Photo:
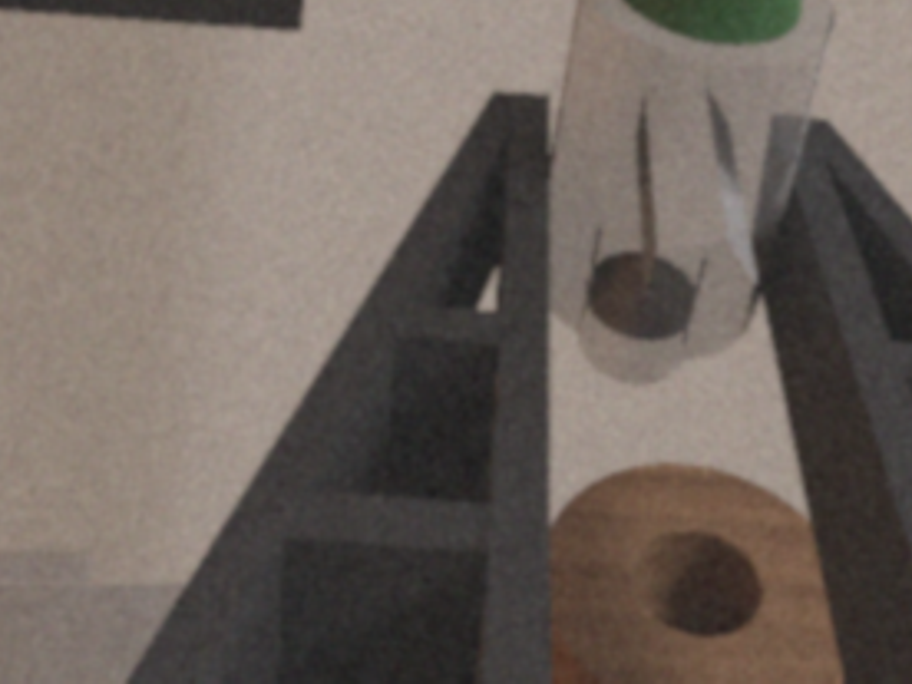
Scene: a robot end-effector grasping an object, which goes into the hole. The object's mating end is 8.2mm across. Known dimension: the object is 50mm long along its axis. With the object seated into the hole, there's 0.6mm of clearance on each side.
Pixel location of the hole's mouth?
[696, 580]

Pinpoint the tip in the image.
[630, 345]

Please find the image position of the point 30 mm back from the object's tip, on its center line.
[702, 14]

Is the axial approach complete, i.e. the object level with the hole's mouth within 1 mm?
no

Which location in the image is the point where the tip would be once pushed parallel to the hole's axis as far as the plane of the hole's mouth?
[612, 471]

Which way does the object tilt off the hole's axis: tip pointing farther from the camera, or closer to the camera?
farther

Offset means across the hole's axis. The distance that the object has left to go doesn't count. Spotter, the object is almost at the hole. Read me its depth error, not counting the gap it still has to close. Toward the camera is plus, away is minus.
-8.7 mm

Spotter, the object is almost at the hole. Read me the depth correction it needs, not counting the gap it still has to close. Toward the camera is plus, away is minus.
+8.7 mm

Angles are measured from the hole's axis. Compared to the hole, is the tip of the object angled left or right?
Left.
